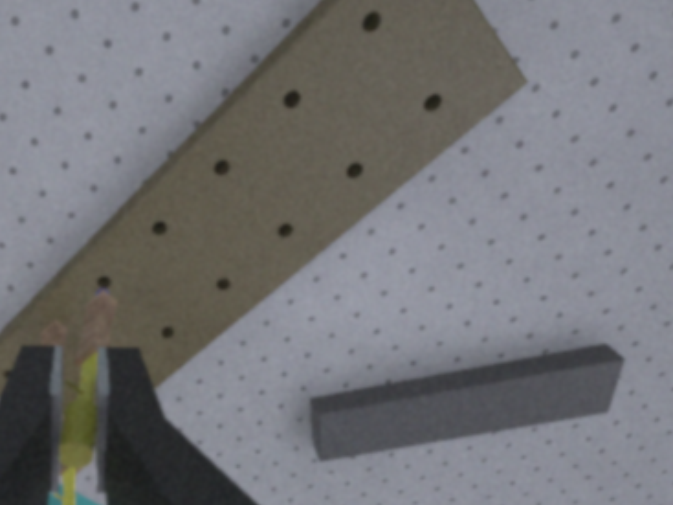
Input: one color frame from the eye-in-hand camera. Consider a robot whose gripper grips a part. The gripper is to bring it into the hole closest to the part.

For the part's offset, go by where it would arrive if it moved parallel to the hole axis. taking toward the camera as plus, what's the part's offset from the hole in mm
+5.1 mm

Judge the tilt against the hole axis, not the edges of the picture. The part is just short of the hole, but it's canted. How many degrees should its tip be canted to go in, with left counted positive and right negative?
+6°
